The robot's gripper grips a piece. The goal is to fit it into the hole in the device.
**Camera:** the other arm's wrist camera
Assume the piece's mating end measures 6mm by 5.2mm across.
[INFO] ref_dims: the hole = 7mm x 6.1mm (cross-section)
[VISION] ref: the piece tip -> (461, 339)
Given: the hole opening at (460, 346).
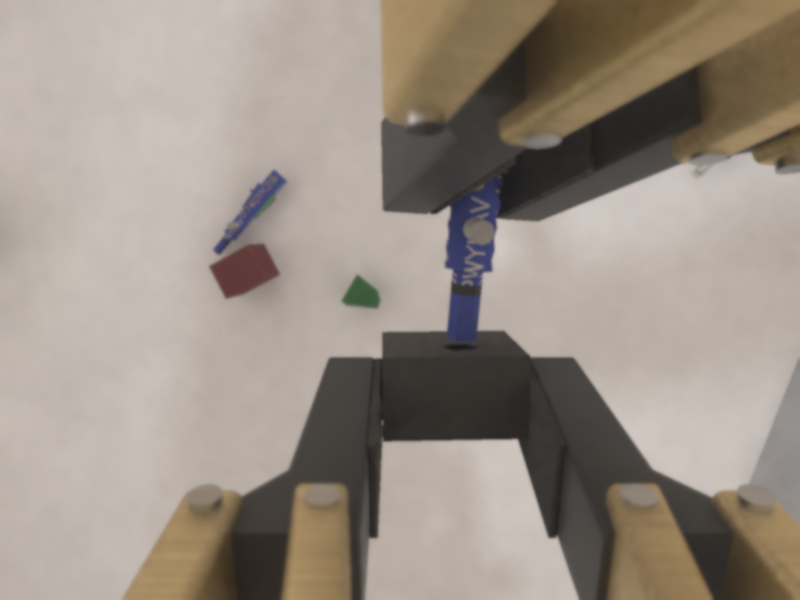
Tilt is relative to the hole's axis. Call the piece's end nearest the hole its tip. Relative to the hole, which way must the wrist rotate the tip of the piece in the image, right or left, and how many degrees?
Right, 5 degrees
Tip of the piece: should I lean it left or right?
Right.
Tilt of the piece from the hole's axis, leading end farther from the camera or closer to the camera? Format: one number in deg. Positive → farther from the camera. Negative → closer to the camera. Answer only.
+2
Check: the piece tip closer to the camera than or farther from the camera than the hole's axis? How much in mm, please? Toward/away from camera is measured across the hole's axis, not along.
0 mm
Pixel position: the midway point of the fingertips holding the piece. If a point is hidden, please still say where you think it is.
(463, 172)
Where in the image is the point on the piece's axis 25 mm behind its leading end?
(473, 211)
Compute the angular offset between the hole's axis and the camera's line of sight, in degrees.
78°
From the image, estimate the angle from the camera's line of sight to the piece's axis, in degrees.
77°
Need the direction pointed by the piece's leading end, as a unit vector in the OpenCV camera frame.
[-0.08, 0.98, 0.17]
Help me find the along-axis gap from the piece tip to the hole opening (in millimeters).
2 mm
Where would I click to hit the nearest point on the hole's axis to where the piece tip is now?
(460, 338)
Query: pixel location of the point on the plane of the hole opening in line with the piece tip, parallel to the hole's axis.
(461, 346)
